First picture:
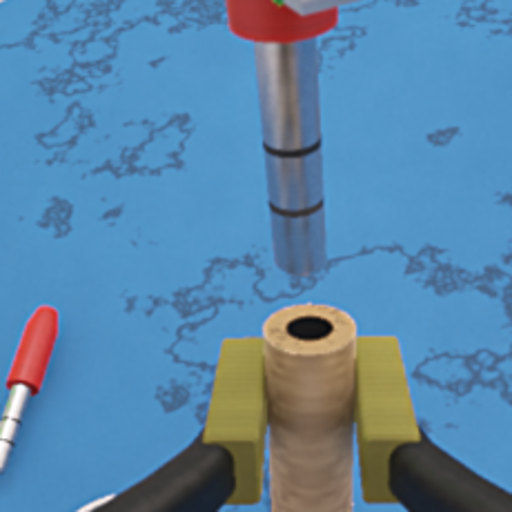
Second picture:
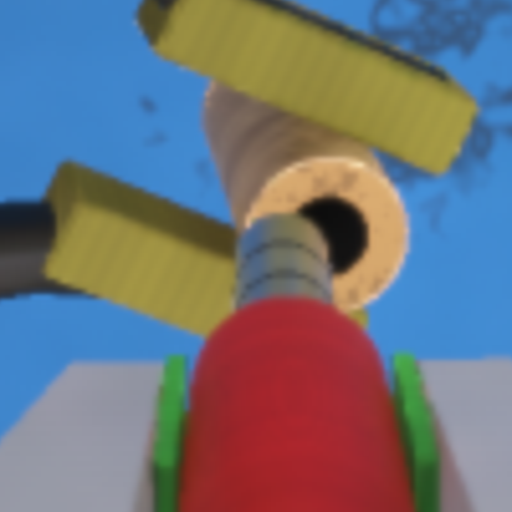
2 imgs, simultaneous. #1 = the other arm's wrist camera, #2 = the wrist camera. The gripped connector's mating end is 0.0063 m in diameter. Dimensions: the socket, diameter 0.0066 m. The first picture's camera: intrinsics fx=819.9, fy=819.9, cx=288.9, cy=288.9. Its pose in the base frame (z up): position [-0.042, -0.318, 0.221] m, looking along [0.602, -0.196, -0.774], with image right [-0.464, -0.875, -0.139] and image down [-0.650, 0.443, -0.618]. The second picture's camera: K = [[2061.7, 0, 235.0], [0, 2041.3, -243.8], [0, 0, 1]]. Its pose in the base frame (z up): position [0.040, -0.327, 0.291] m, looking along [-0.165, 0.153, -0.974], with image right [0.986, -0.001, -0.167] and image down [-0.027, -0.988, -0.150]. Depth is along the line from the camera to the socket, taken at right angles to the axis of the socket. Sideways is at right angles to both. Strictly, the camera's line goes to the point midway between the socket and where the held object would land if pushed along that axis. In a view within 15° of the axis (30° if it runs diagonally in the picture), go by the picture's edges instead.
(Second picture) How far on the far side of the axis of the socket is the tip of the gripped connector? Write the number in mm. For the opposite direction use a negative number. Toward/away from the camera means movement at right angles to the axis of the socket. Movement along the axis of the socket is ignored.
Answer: -5.5
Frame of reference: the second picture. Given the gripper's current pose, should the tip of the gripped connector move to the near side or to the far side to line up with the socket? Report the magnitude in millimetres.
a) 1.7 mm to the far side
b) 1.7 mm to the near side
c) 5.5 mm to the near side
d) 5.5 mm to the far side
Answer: d
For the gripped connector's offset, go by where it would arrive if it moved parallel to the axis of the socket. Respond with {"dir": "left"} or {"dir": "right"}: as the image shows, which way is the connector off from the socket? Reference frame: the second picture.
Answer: {"dir": "left"}
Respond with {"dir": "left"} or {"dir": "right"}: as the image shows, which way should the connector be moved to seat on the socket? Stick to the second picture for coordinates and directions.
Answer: {"dir": "right"}
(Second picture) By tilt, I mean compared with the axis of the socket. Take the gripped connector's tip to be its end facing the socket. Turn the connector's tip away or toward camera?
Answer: toward
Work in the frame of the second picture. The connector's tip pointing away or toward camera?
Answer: away
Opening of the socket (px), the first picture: (309, 328)
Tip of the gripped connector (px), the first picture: (300, 264)
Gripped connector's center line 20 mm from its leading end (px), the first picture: (290, 114)
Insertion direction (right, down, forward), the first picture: [0.02, 0.87, 0.50]
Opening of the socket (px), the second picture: (326, 236)
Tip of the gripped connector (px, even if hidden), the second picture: (281, 254)
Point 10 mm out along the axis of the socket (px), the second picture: (348, 285)
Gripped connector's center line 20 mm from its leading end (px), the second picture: (286, 339)
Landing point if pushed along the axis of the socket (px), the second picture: (257, 192)
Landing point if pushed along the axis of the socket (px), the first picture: (302, 355)
